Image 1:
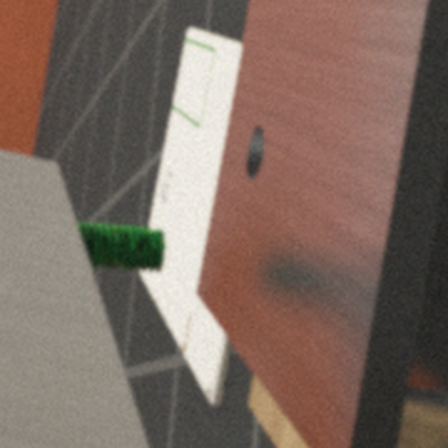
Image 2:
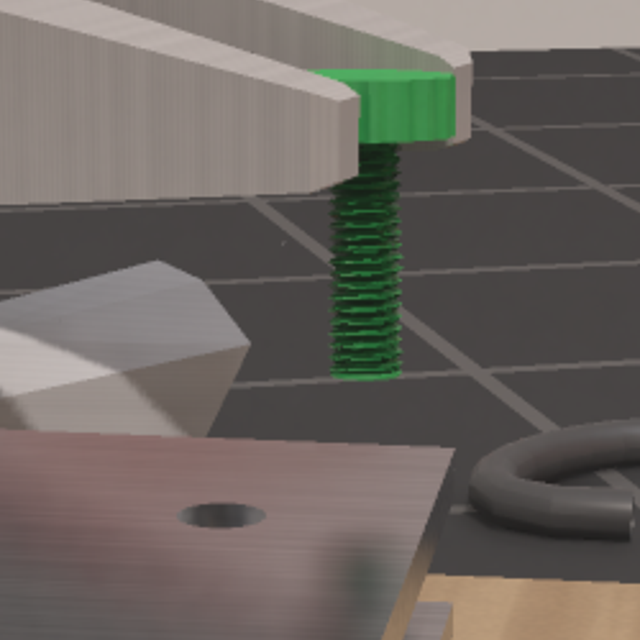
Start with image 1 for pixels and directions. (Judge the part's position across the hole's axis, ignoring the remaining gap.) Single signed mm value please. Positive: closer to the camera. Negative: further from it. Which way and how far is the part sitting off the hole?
-11.5
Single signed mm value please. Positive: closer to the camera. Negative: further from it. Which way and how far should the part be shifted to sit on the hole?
11.5
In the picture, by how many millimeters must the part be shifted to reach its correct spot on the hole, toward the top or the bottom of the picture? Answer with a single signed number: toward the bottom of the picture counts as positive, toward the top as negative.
-14.3 mm
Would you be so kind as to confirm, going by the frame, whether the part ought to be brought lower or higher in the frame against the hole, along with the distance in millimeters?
Higher, 14.3 mm
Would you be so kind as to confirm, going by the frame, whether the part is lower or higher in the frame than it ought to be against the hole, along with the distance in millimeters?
Lower, 14.3 mm
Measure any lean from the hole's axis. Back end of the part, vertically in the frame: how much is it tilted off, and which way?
4.8°, down
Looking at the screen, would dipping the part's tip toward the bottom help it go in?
Yes
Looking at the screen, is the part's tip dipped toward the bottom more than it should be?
No
